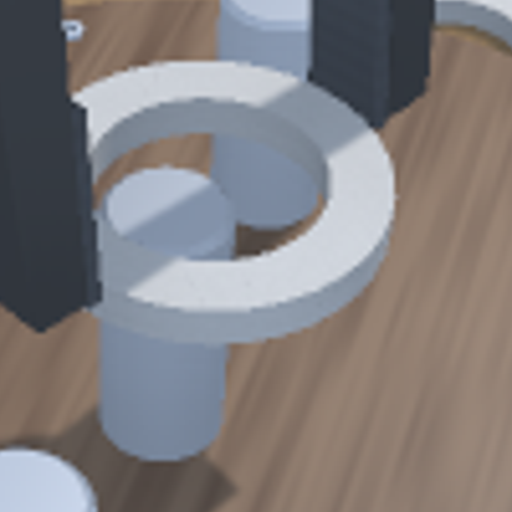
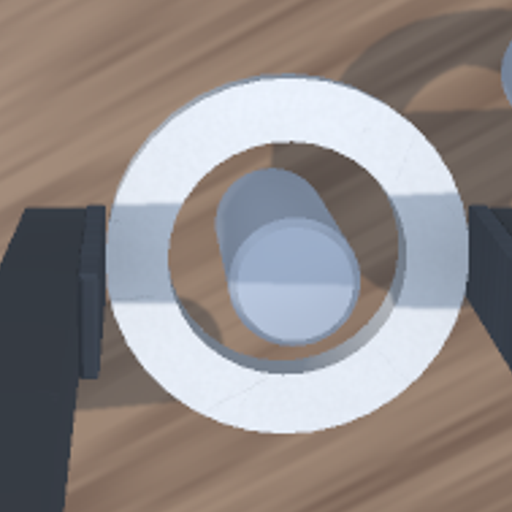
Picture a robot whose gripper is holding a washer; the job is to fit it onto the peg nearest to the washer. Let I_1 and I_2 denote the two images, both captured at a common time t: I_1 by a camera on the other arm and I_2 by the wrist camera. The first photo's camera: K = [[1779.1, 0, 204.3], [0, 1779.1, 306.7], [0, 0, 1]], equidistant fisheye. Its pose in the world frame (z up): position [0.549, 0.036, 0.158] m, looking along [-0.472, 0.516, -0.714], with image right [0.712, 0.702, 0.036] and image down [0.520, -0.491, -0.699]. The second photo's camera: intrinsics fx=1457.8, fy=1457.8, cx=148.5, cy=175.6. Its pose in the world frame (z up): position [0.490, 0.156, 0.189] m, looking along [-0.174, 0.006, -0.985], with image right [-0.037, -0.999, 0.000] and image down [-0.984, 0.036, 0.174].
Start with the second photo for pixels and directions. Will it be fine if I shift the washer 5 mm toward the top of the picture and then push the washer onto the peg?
No. That move goes the wrong way. Move the washer 5 mm toward the bottom of the picture. Then guide it straight on.
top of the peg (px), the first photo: (167, 207)
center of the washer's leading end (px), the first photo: (206, 211)
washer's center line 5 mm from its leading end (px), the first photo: (208, 177)
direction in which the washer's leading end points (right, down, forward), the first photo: [-0.04, 0.70, 0.72]
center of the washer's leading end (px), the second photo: (282, 249)
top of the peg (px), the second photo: (295, 284)
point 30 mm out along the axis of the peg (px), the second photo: (326, 362)
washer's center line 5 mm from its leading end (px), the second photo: (287, 259)
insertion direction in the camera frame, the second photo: [0.00, -0.17, 0.98]
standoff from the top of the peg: 2 mm
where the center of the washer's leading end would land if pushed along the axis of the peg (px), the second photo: (281, 246)
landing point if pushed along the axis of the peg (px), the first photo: (206, 221)
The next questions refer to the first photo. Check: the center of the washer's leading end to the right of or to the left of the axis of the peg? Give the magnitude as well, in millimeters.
4 mm right
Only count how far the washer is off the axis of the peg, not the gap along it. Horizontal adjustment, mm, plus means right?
-4 mm
